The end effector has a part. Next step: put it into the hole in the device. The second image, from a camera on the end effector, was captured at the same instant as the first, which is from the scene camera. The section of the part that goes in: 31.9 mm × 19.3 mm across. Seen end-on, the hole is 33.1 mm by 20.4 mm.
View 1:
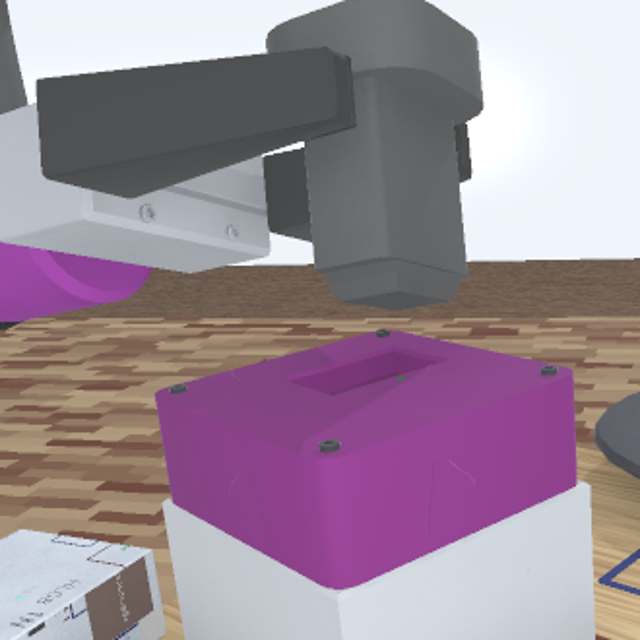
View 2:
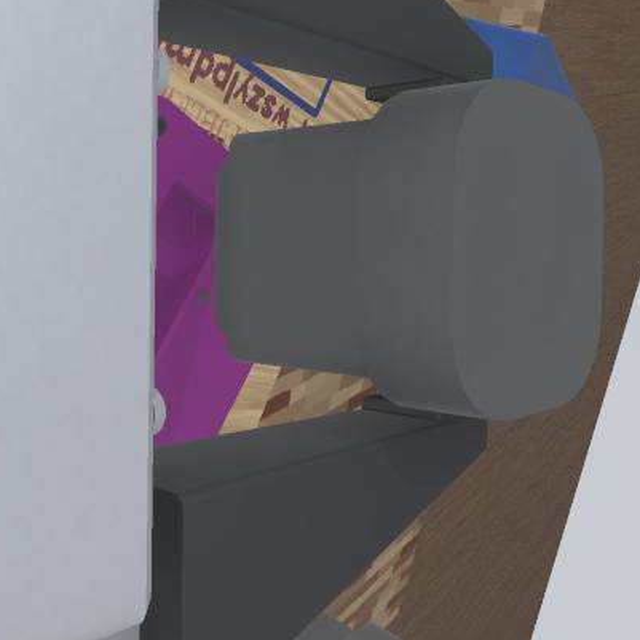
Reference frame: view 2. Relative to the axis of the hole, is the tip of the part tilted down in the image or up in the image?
Down
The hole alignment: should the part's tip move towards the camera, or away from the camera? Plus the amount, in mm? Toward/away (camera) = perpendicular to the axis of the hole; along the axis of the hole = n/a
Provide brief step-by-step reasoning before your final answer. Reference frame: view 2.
View 2: tip at (246, 247), hole at (165, 277)
View 1: tip at (397, 301), hole at (365, 369)
Let g be the gap along the axis, d the offset away from view 2's camera, and s the offset downward in view 2
s ≈ -11.9 mm
In view 2 it looks 11.4 mm out along the axis: 0.77 g + 0.63 d + 0.03 s = 11.4
In view 1 it looks 15.7 mm out along the axis: 0.96 g - 0.21 d - 0.18 s = 15.7
Solving: g = 14.4 mm, d = 1.1 mm
Answer: Towards, 1.1 mm
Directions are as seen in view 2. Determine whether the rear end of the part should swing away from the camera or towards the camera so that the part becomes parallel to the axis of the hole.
Away
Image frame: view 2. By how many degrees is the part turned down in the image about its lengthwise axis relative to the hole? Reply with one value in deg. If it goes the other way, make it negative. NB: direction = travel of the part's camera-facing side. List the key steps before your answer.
Across its tip, its midline runs from (246, 315) to (247, 180)
Matched to the hole, that would run from (226, 311) to (266, 187)
So it's rolled about 22° down in the image
Answer: 22
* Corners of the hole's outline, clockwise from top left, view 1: (284, 378), (392, 347), (443, 359), (333, 393)
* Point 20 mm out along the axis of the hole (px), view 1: (356, 288)
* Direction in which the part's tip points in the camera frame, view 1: [0.09, 0.99, -0.06]
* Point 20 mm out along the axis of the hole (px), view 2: (241, 312)
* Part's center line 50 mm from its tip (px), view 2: (455, 249)
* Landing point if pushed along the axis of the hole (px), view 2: (193, 225)
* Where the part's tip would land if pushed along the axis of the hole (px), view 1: (402, 357)
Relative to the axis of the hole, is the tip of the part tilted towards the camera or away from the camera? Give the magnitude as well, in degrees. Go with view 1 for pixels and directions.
Towards, 21°
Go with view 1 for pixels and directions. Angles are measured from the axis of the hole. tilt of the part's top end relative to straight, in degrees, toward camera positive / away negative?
-21°
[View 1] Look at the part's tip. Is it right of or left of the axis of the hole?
Right
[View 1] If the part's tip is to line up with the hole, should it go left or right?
Left
